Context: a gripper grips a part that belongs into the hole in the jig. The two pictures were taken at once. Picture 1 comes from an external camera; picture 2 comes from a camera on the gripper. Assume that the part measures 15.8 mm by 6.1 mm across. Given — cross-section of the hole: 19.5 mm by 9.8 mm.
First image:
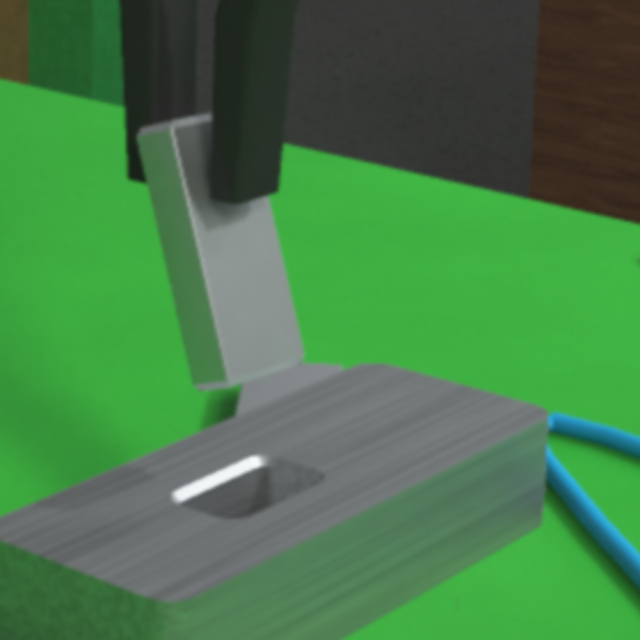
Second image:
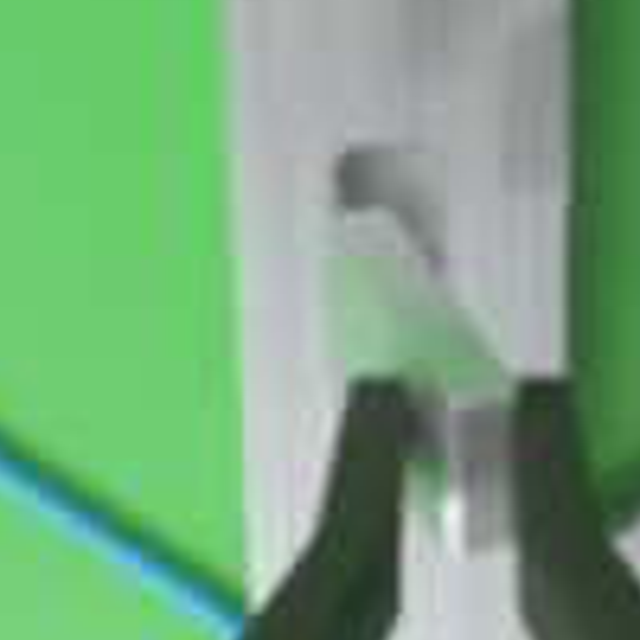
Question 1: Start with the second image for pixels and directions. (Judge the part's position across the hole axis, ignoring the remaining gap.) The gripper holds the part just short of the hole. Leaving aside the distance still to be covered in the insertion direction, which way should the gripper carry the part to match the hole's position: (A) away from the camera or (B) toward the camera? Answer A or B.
A

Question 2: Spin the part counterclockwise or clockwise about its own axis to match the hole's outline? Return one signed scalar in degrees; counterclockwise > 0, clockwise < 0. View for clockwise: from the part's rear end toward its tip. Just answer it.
0

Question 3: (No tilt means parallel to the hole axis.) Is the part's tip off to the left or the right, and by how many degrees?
The left, 20°

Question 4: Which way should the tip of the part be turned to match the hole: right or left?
Right

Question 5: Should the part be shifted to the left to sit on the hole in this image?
No

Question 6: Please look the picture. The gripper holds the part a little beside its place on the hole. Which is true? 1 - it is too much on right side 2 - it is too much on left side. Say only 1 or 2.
2
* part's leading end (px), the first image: (251, 377)
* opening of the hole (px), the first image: (249, 486)
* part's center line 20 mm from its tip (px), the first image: (215, 222)
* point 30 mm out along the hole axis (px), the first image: (254, 265)
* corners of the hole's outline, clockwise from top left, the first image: (172, 497), (263, 456), (323, 475), (233, 518)
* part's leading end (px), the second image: (353, 283)
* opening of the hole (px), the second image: (392, 244)
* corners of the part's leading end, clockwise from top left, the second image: (324, 214), (380, 206), (381, 349), (327, 358)
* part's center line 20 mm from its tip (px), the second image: (427, 393)
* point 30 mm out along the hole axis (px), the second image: (385, 396)
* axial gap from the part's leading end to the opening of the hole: 16.9 mm
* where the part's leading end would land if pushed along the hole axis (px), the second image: (359, 204)
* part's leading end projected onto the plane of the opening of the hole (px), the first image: (247, 502)
